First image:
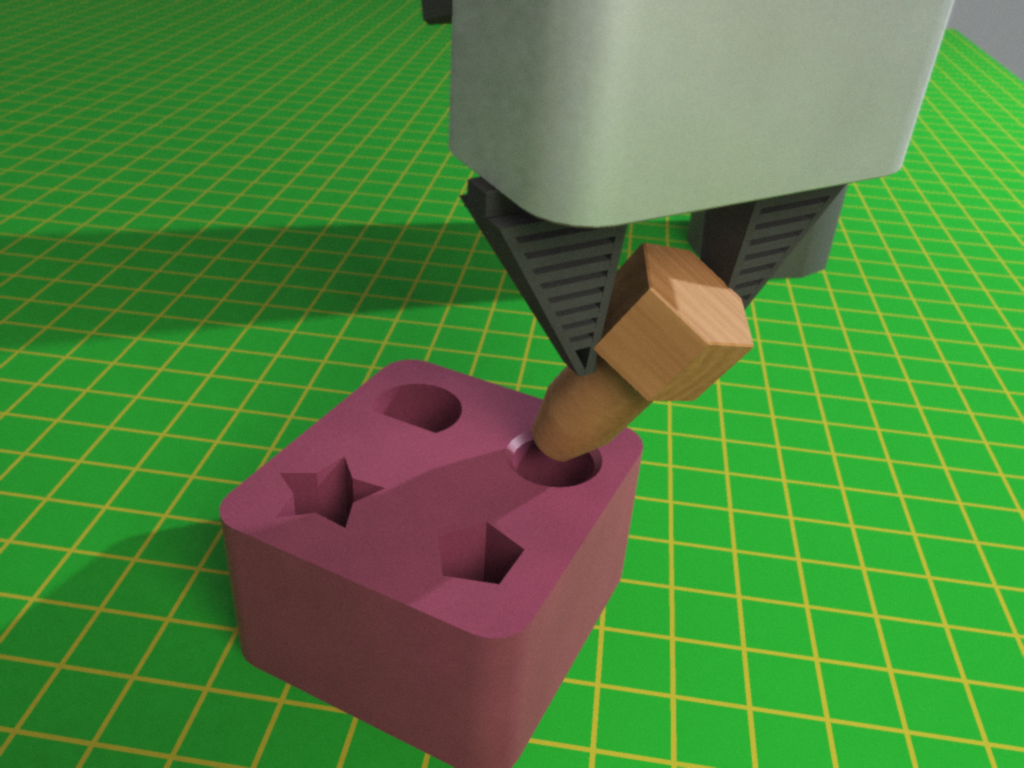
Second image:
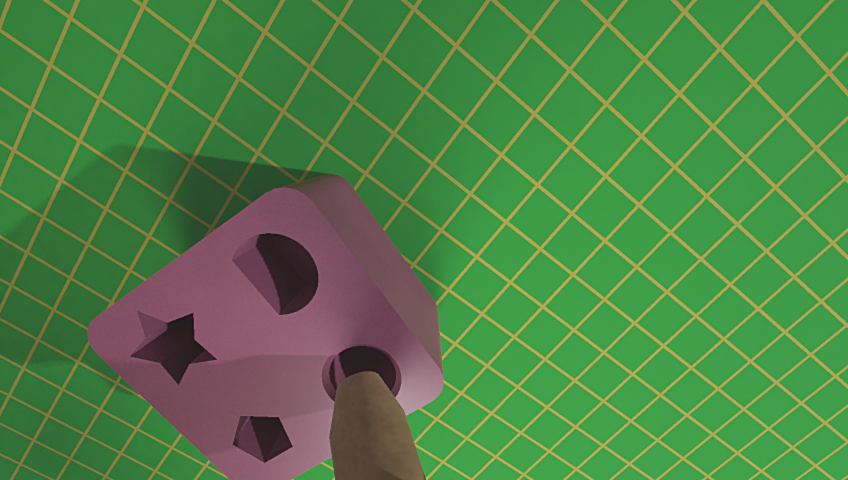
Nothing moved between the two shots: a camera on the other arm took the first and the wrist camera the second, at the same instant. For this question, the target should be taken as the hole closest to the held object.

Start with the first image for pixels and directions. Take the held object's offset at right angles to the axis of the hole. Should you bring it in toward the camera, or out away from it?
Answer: In toward the camera

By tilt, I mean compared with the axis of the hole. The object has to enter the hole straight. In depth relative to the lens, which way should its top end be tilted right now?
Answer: Away from the lens

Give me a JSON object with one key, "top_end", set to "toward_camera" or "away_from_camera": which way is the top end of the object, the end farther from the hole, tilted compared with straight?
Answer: {"top_end": "toward_camera"}

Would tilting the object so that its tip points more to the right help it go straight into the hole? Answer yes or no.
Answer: yes

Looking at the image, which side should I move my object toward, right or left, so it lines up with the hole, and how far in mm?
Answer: Right, 0.8 mm

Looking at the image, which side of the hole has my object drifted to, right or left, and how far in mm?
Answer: Left, 0.8 mm
